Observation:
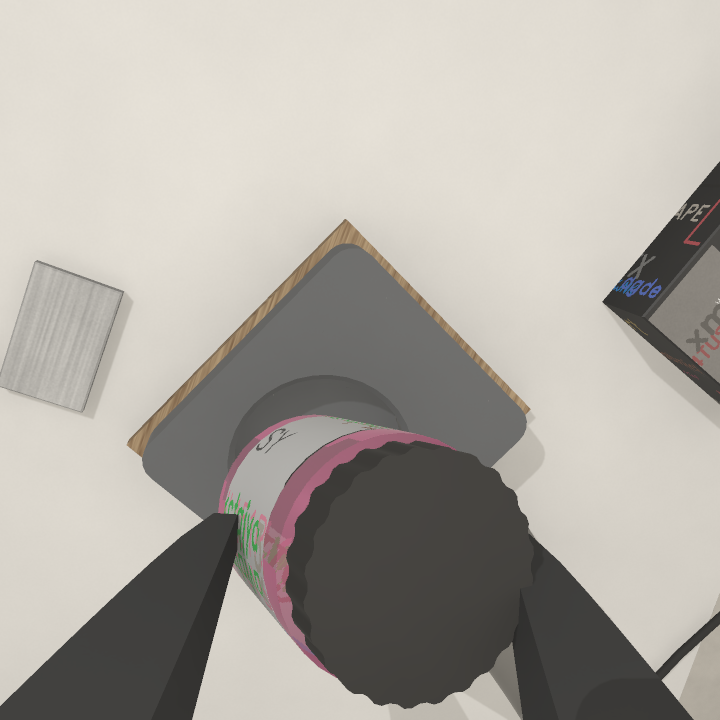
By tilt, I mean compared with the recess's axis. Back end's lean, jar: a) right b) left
a

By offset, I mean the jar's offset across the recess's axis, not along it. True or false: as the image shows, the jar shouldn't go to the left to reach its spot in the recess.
True

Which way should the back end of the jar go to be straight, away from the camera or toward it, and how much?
Away from the camera, 12 degrees.

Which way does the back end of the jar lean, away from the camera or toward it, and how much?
Toward the camera, 12 degrees.
